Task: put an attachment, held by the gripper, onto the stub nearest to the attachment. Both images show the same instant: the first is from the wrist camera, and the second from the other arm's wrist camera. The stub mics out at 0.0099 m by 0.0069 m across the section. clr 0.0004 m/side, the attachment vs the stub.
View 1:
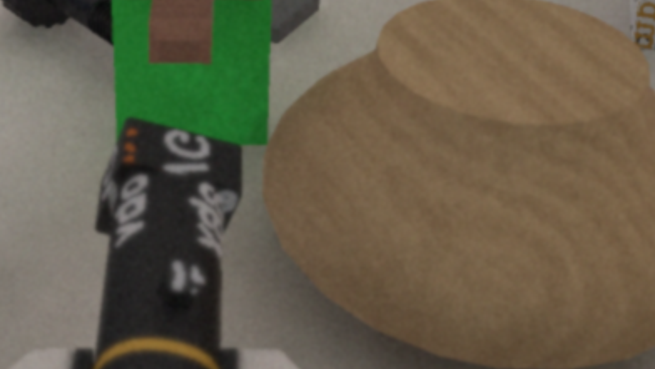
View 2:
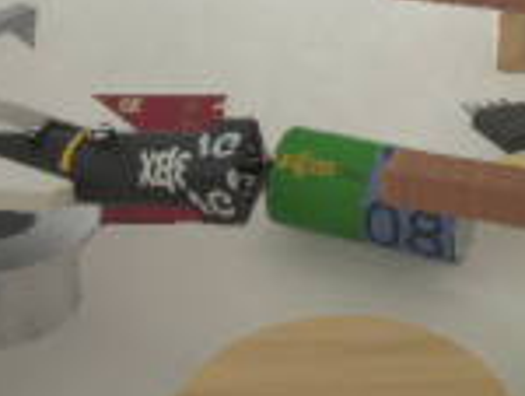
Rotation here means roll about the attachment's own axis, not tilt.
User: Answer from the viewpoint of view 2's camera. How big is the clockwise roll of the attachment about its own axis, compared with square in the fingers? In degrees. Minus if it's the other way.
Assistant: -18.3
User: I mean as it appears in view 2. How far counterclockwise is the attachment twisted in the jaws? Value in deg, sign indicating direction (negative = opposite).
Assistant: 18.3
